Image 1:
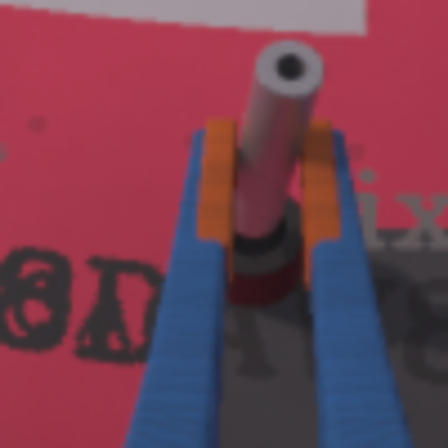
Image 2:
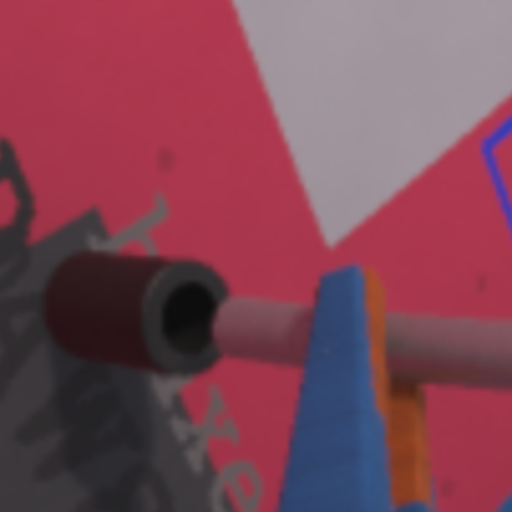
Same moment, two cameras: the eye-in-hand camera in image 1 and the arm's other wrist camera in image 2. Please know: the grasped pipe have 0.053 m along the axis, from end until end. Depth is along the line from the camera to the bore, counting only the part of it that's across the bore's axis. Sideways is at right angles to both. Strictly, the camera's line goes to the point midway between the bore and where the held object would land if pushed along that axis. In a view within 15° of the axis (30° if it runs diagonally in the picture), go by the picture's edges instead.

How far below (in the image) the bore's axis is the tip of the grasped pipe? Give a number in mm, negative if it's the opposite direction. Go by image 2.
0
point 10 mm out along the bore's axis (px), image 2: [233, 324]
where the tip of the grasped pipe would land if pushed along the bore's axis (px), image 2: [188, 321]
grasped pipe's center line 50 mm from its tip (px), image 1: [288, 77]
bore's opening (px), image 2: [191, 318]

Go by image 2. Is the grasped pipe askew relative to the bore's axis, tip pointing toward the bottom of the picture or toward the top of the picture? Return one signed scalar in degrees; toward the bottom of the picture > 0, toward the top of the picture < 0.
-1

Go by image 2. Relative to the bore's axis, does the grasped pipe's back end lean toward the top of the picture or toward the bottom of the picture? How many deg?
down, 1°
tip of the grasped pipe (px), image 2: [234, 326]
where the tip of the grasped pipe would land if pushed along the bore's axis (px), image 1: [253, 229]
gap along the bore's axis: 11 mm

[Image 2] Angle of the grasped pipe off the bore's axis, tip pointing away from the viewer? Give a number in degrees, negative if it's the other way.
-8

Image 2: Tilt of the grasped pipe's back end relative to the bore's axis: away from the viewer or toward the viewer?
away
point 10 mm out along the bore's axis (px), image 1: [252, 210]
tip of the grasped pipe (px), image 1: [253, 212]
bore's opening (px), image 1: [253, 226]

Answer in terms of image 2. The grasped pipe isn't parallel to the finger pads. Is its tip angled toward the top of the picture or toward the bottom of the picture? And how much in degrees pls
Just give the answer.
up, 6°

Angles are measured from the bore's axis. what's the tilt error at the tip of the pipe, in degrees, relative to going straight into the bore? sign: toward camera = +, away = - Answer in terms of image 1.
+5°

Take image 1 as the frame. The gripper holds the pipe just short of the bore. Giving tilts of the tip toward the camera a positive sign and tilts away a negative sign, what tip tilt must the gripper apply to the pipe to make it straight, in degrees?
-5°
